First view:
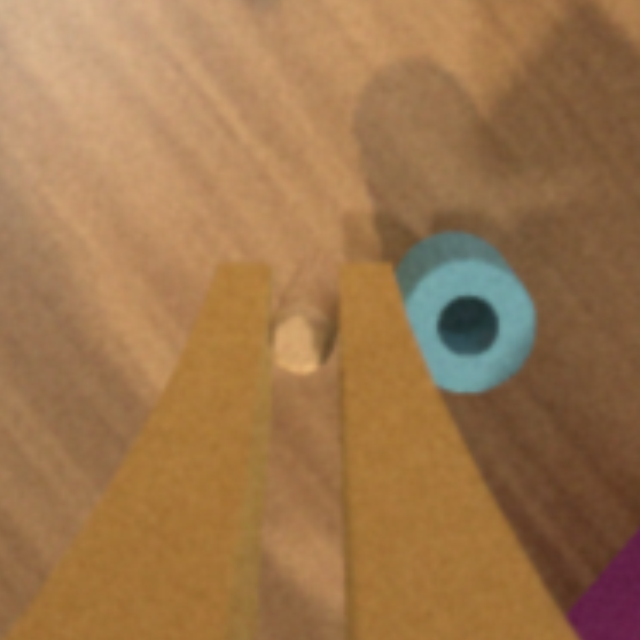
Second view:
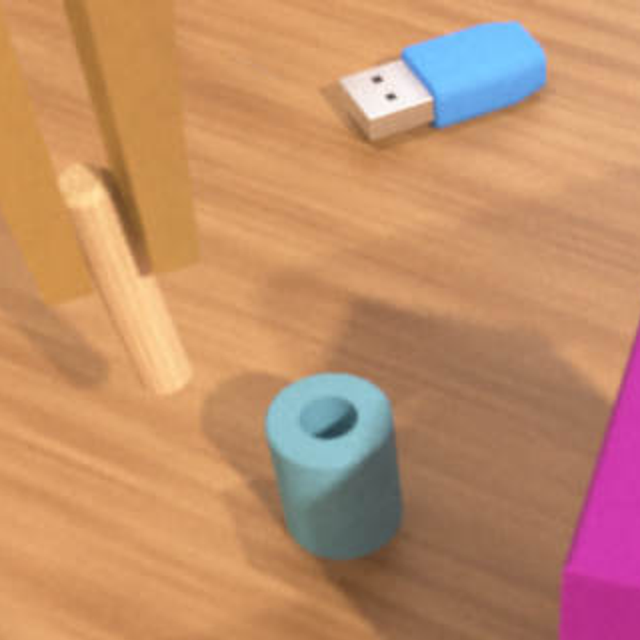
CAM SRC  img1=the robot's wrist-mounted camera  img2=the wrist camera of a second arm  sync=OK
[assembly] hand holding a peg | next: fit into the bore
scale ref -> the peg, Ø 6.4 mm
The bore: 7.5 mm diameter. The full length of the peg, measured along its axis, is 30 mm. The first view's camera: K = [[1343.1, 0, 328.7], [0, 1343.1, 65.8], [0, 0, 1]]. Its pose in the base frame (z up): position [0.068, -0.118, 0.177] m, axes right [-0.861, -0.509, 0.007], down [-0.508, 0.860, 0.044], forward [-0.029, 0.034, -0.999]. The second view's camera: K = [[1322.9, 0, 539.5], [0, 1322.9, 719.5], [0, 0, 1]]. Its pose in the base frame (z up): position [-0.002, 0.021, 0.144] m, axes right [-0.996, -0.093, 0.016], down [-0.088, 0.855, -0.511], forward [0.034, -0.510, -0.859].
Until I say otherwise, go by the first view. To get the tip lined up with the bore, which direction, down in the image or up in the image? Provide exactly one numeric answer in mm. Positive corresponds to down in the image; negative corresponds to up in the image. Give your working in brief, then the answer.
Tip at (324, 273), bore at (468, 326)
Gap along the axis ≈ 6.6 mm
Pushed straight in, it lands at (324, 262)
Its miss has a component of 64.2 px up in the image
Scale that way ≈ 8.34 px/mm
Offset = 64.2 / 8.34 = 7.7 mm
Answer: +7.7

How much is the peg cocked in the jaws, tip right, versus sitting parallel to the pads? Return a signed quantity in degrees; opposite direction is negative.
+5

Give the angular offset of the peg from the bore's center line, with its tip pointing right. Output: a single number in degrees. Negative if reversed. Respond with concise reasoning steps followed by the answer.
Tip at (324, 273)
20 mm back along its center line: (308, 315)
If it were straight, that would be at (325, 312)
The difference has a component of 16.9 px left
At about 10.1 px/mm, that's 16.9 / 10.1 = 1.7 mm
Its rear end leans asin(1.7 / 20) = 5° that way, so its tip points right
Answer: +5
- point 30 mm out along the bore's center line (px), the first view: (502, 399)
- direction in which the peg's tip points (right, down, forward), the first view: [0.08, -0.06, 1.00]
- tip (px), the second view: (167, 379)
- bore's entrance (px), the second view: (328, 417)
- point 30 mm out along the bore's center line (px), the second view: (294, 219)
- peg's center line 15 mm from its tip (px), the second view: (127, 286)
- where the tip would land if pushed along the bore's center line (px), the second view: (179, 417)
